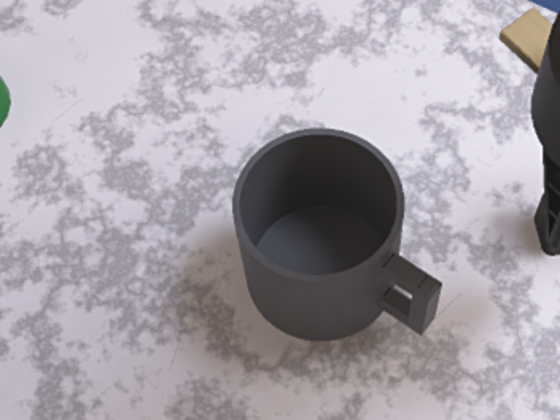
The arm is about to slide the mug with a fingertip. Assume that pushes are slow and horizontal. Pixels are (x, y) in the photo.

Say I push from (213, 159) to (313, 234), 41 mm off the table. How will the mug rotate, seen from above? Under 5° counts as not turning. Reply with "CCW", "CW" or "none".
none
